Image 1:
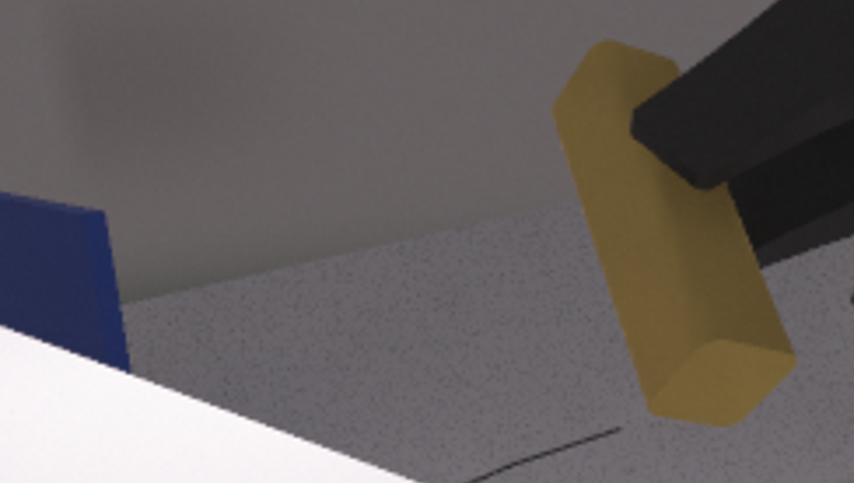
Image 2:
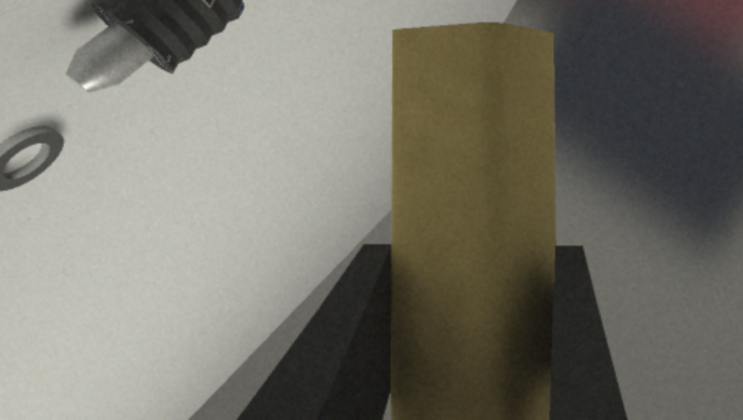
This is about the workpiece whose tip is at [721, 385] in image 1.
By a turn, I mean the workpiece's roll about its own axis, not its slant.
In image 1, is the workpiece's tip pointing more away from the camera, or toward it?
Toward

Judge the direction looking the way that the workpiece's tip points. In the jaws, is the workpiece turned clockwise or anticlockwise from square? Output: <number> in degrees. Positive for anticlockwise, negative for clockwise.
+25

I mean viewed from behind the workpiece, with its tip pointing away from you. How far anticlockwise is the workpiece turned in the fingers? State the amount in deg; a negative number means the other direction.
+25

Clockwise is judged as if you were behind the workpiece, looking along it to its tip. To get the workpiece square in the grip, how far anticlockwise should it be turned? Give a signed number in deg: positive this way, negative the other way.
-25
